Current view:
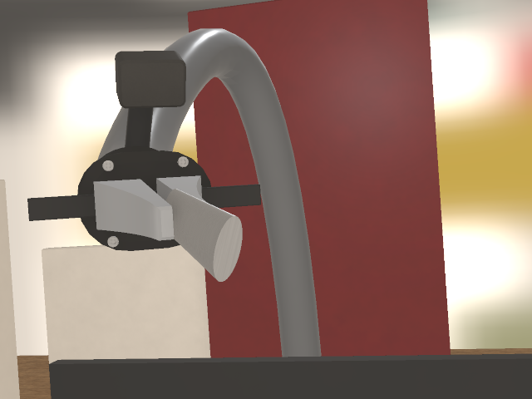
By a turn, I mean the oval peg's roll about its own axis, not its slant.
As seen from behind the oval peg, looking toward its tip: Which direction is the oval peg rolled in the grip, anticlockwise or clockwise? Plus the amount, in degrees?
anticlockwise, 17 deg
